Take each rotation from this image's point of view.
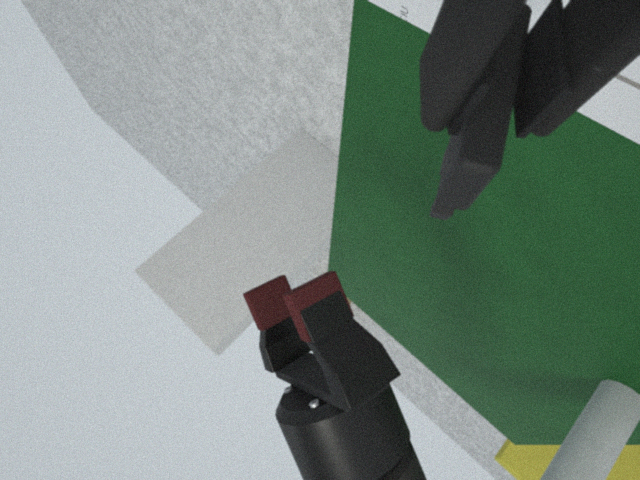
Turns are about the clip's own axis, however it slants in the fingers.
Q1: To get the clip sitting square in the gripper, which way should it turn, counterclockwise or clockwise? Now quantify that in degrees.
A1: 14° counterclockwise
